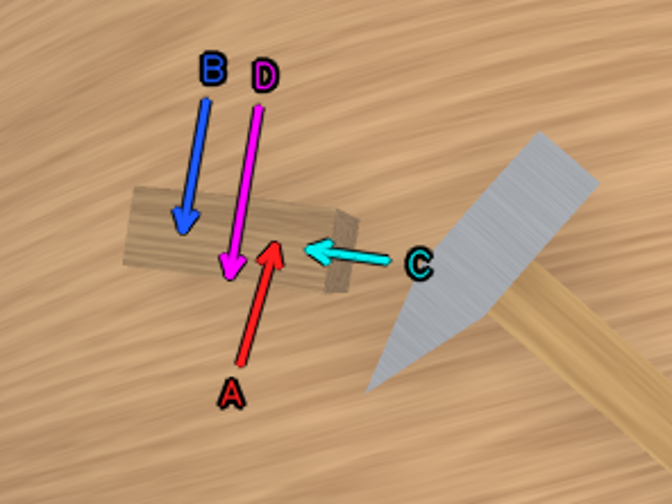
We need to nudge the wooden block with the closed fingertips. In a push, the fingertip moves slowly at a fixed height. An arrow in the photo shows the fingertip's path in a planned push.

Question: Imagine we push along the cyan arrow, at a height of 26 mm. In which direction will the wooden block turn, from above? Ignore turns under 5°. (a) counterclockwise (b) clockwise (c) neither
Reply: c
